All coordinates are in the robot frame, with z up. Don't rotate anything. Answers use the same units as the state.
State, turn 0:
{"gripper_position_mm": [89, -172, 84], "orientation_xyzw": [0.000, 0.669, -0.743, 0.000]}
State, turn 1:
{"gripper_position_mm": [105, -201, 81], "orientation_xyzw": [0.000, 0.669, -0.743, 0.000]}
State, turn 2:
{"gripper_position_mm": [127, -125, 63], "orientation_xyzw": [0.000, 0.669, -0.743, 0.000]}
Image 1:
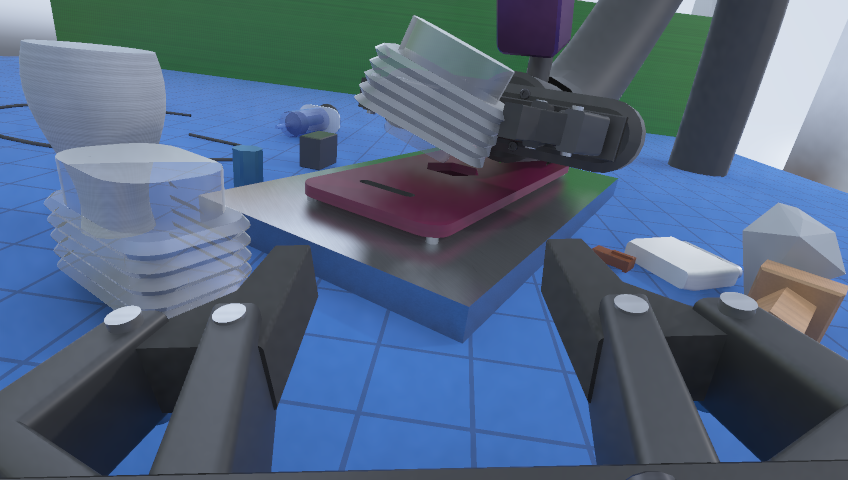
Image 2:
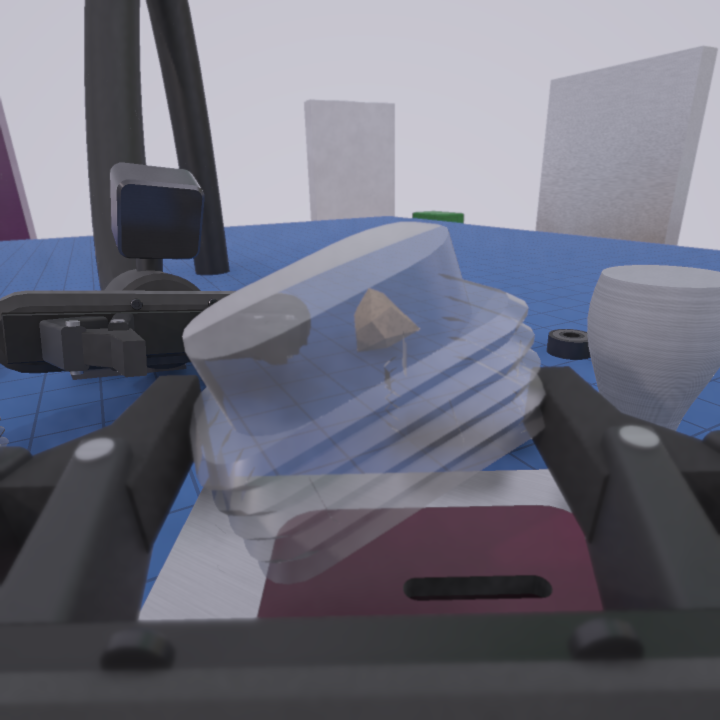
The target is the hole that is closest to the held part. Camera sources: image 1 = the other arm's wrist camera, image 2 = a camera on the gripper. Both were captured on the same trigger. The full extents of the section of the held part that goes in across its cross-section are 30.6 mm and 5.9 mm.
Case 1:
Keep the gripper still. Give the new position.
[127, -125, 63]
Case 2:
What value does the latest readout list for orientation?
[0.000, 0.669, -0.743, 0.000]
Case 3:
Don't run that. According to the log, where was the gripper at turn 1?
[105, -201, 81]
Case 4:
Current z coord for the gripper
63 mm
